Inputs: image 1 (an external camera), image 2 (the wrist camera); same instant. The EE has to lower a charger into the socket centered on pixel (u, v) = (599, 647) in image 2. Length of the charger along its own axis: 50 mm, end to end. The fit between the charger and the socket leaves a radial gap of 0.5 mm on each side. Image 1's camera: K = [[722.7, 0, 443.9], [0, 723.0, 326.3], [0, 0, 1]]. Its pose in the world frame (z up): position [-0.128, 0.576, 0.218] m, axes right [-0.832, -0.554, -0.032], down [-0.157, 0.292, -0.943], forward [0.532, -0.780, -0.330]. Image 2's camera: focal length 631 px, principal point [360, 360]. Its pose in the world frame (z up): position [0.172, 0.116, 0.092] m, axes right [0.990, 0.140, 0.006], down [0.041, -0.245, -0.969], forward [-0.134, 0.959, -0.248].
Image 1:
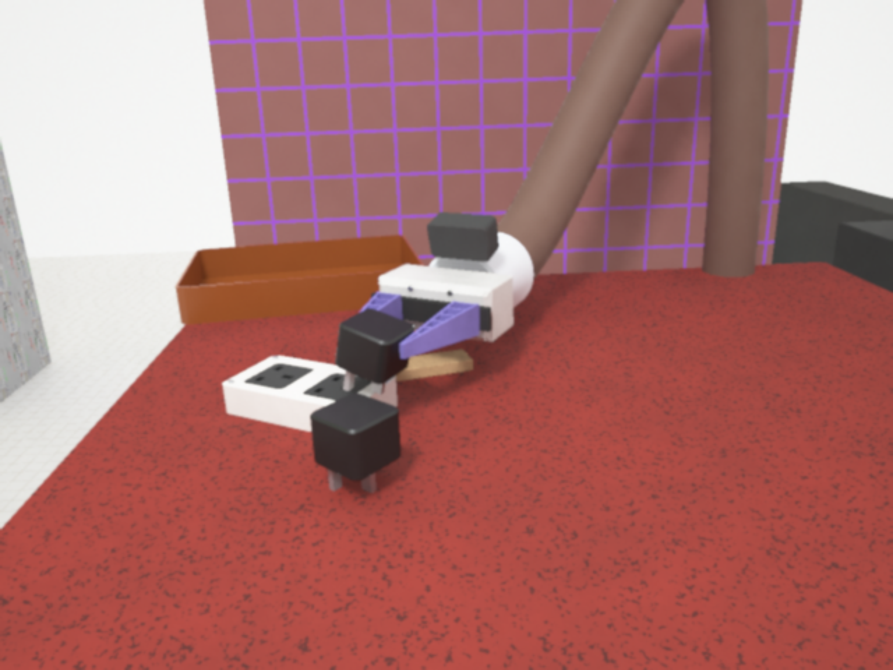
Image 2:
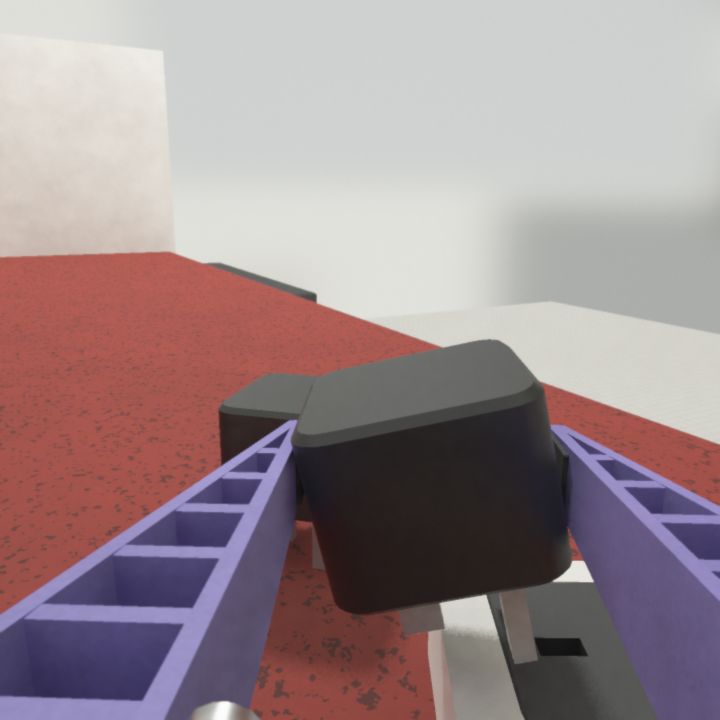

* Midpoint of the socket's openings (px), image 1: [339, 386]
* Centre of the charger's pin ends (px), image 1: [368, 388]
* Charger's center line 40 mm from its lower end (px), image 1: [375, 337]
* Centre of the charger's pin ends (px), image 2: [462, 620]
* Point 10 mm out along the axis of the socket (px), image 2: [604, 602]
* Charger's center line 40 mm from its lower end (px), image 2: [420, 431]
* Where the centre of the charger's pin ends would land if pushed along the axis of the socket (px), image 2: [461, 638]
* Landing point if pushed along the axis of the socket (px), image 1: [368, 393]

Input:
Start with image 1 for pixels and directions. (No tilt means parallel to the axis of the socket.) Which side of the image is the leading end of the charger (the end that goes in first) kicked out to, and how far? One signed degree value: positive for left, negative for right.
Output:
11°

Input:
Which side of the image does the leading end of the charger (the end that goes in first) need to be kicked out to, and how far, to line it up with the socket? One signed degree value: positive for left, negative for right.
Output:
-11°
